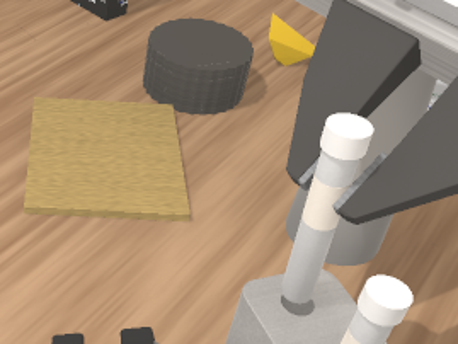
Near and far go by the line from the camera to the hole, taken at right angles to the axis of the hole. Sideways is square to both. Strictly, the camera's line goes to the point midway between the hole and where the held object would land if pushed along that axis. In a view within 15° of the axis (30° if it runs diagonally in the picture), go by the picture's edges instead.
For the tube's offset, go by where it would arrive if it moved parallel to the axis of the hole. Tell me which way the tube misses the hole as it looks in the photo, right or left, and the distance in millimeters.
Left, 1.5 millimeters
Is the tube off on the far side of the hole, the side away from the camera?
Yes
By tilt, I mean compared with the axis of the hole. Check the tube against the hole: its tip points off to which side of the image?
Right
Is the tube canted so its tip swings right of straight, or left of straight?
Right
